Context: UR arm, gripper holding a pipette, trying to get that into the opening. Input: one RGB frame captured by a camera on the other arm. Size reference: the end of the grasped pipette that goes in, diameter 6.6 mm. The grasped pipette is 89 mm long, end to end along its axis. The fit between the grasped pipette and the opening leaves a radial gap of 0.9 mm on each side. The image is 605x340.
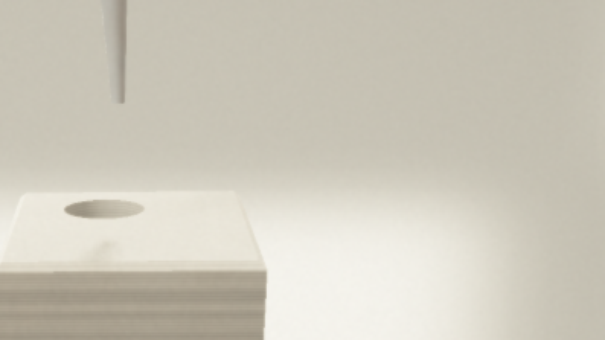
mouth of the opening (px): [104, 208]
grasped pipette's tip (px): [118, 103]
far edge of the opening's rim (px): [104, 199]
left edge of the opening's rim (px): [63, 209]
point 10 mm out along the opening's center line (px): [103, 111]
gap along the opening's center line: 11 mm
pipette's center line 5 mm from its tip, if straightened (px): [118, 49]
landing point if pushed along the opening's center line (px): [118, 219]
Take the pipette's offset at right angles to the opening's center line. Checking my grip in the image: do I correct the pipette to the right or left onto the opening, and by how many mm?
Left, 1 mm
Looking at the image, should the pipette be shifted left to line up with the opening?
Yes
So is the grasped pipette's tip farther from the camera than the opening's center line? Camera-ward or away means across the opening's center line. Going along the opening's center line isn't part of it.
no
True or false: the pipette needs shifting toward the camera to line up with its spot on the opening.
False
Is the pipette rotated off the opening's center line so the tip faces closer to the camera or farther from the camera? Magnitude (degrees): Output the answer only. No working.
5 degrees closer
